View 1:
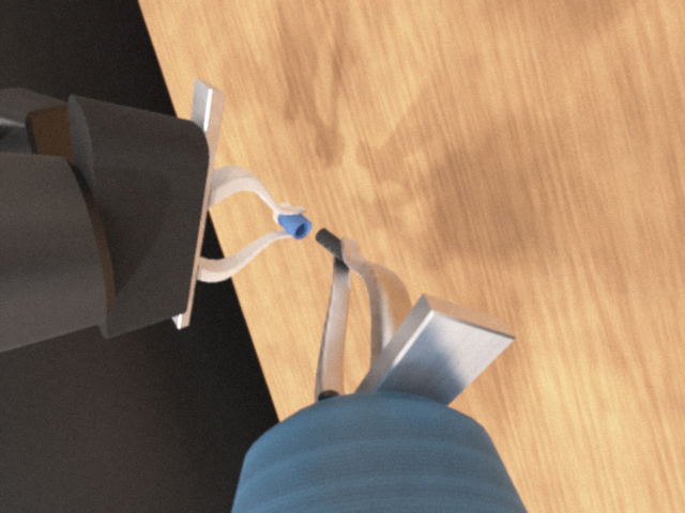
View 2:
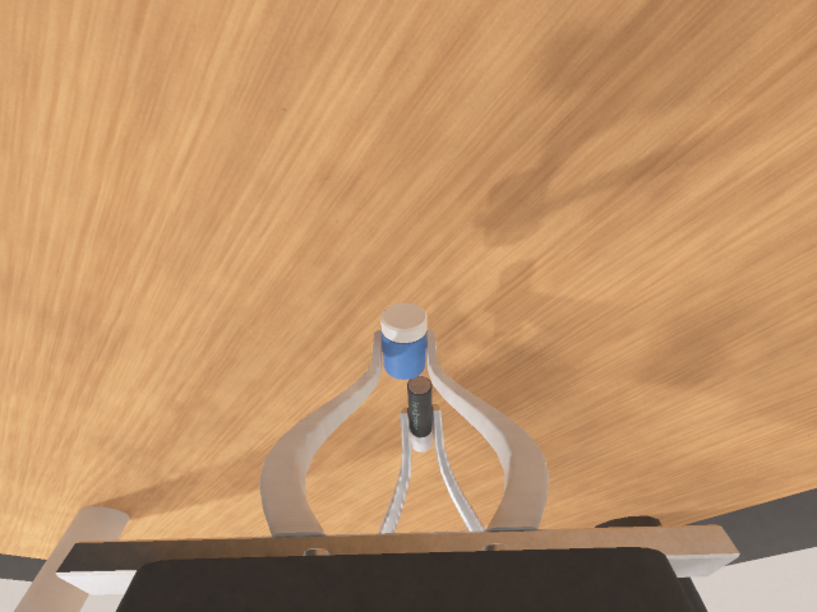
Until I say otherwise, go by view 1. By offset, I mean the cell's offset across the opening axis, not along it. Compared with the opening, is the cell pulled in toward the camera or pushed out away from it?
Pulled in
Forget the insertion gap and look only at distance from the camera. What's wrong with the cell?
Too close to the camera.
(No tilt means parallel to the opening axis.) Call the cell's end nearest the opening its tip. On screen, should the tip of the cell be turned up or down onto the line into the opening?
up
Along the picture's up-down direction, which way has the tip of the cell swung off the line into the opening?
Downward
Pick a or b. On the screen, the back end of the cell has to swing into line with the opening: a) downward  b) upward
a
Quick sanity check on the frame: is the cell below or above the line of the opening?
Above
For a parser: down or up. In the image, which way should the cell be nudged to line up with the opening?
down
